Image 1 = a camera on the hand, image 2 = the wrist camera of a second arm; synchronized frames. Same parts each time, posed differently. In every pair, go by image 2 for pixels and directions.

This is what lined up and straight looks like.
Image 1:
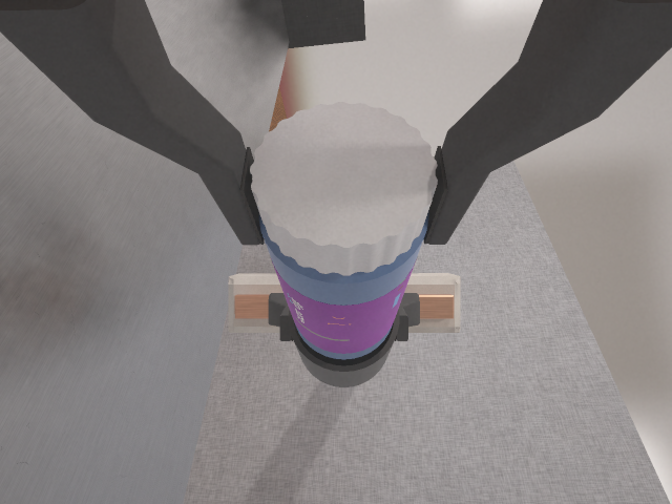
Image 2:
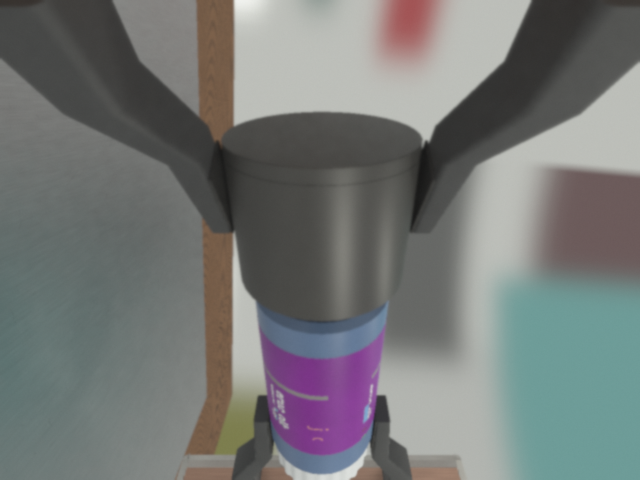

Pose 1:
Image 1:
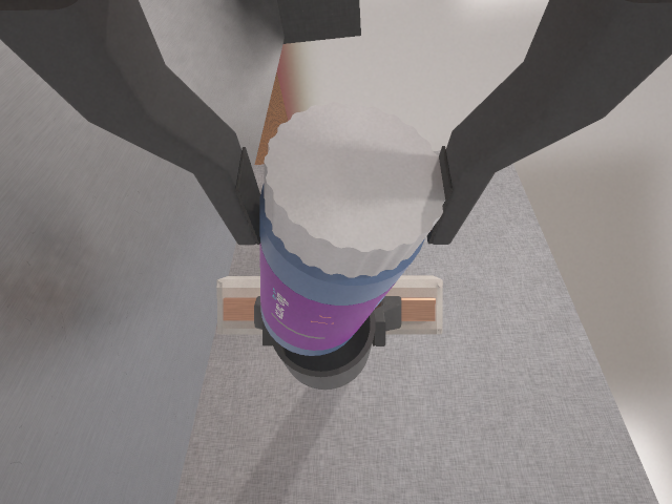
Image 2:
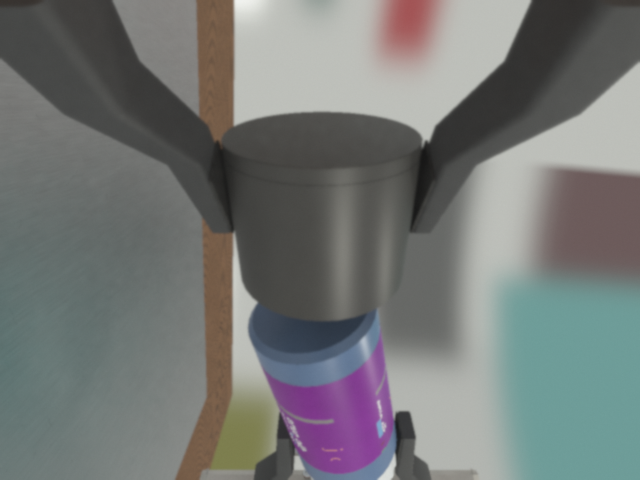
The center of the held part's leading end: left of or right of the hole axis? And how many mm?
4 mm left
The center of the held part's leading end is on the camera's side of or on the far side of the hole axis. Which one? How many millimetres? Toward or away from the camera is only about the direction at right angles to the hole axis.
2 mm to the camera's side
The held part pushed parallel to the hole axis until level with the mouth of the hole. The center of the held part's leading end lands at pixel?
[309, 268]

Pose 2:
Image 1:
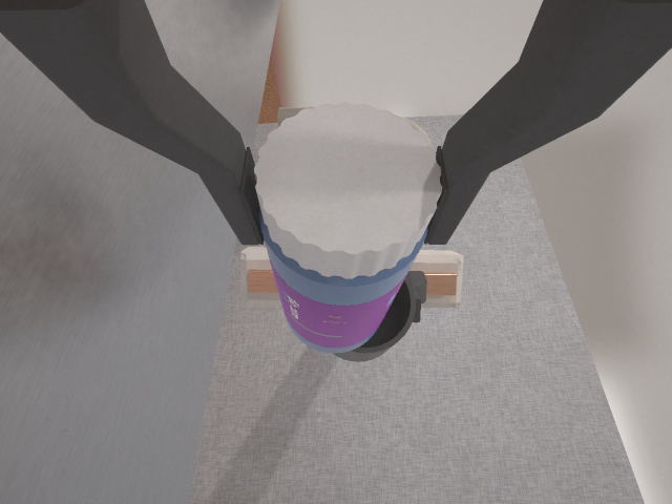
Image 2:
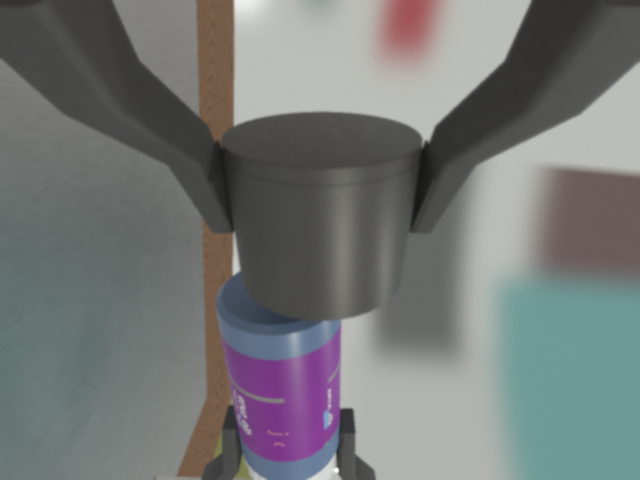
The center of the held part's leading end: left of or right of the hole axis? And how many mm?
13 mm left
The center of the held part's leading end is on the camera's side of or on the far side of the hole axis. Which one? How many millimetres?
7 mm to the far side
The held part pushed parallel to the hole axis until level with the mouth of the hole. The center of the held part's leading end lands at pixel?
[276, 253]

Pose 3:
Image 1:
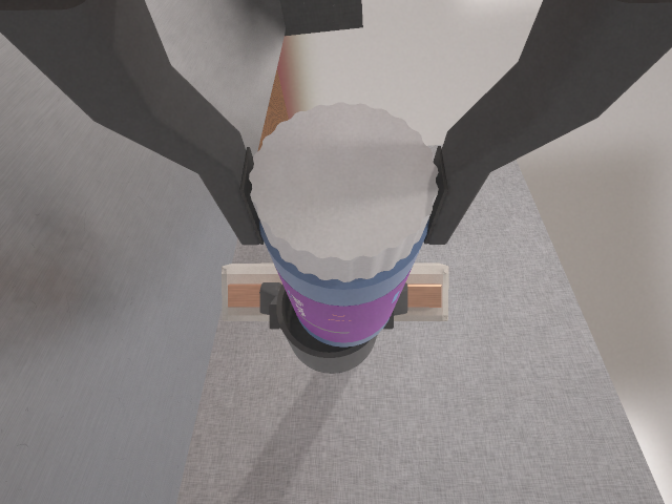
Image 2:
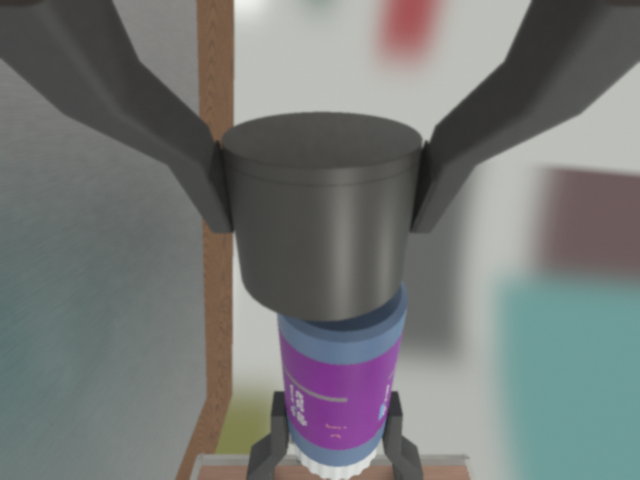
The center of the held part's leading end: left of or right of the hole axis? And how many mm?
6 mm right
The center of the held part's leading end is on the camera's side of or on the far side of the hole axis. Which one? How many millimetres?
1 mm to the far side
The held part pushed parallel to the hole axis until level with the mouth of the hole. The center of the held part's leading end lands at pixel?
[341, 262]

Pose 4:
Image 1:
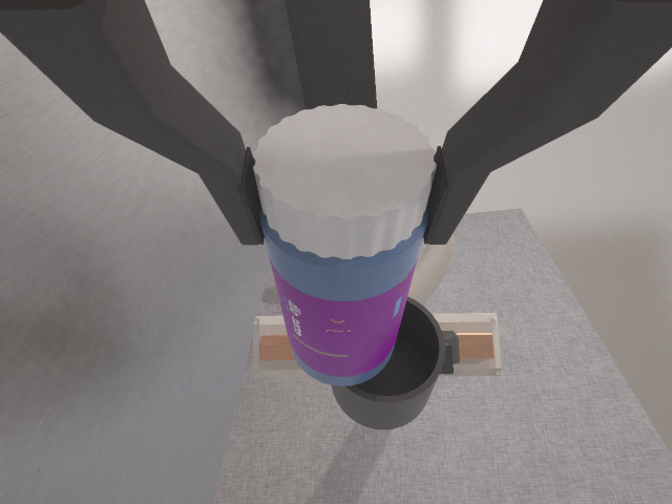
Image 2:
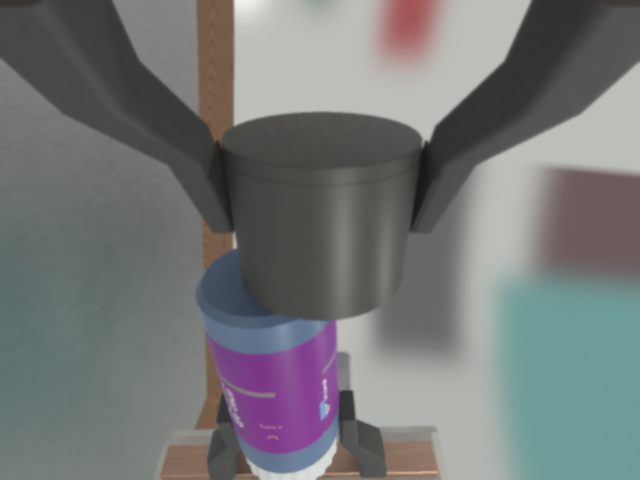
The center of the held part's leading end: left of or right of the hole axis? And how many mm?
17 mm left
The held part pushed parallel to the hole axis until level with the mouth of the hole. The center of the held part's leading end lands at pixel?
[264, 266]
